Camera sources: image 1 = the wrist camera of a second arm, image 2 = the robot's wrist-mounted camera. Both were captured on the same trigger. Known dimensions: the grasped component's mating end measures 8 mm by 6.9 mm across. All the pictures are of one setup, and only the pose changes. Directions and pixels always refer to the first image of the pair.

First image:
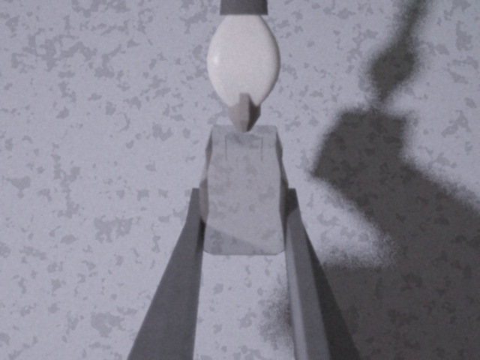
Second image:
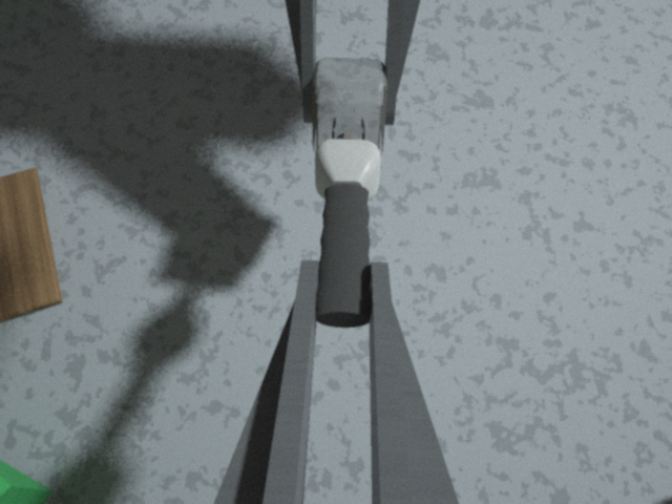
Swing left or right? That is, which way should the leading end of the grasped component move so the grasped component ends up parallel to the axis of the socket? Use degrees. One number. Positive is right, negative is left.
0.0
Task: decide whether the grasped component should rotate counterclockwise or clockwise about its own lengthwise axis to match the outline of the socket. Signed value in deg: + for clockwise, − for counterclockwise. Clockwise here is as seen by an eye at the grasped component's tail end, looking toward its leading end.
0.0
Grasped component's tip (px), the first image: [243, 130]
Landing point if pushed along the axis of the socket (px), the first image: [243, 135]
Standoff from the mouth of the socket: 1 mm

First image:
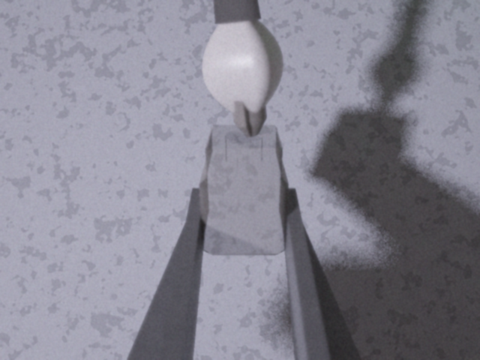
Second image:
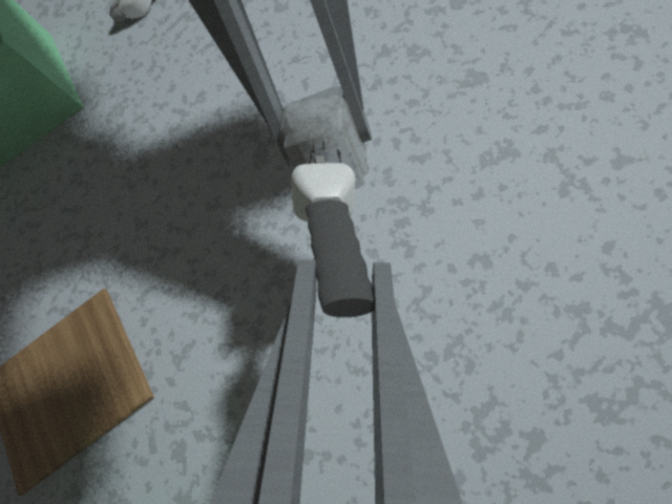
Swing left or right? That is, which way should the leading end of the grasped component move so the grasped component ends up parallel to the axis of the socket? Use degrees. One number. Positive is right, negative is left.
-7.4
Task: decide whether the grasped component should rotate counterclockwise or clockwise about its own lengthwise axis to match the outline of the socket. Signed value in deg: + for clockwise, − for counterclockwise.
-21.9
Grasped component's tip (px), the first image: [252, 134]
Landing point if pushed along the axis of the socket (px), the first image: [252, 135]
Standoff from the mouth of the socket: 0 mm

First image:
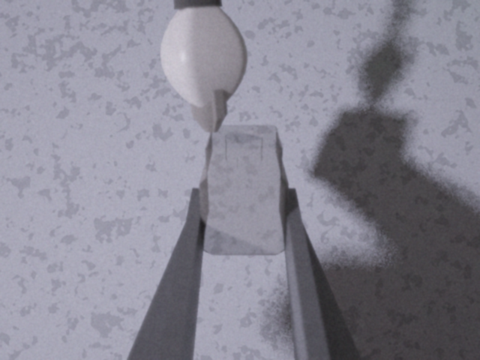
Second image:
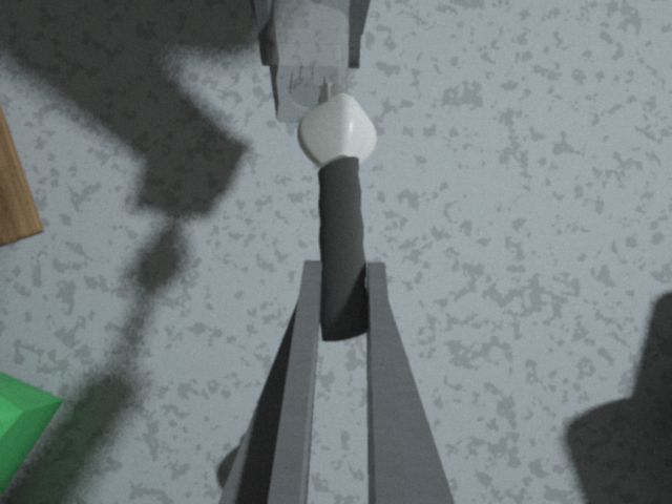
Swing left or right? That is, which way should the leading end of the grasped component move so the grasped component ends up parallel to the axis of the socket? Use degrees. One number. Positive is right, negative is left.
-3.6
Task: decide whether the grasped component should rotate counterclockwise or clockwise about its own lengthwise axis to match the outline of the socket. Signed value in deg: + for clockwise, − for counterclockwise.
30.9
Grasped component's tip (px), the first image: [211, 130]
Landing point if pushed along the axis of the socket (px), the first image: [211, 141]
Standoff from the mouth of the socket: 2 mm
